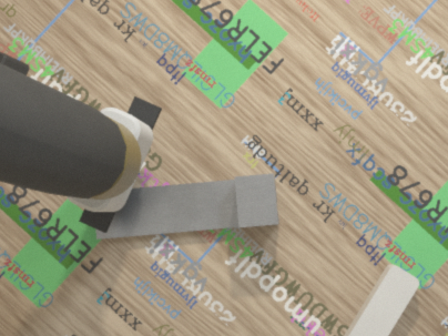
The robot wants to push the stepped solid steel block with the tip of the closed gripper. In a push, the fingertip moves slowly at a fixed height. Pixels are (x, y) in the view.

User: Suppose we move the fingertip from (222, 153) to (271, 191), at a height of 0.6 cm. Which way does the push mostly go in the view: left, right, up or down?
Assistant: right

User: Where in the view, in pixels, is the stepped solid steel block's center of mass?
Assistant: (216, 204)

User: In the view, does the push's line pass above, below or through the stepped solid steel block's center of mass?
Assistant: Above it

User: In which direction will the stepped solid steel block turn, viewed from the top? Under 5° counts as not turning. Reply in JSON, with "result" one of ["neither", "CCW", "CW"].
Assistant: {"result": "CW"}
